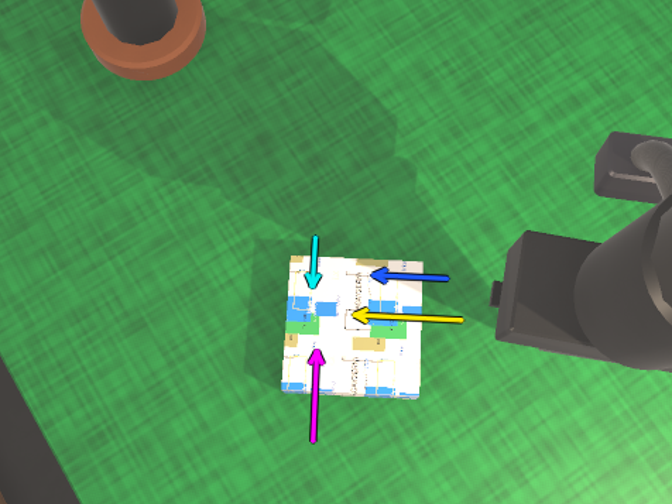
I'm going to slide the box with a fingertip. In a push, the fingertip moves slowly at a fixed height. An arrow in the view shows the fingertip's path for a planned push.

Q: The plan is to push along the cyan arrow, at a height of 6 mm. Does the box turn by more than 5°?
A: Yes.
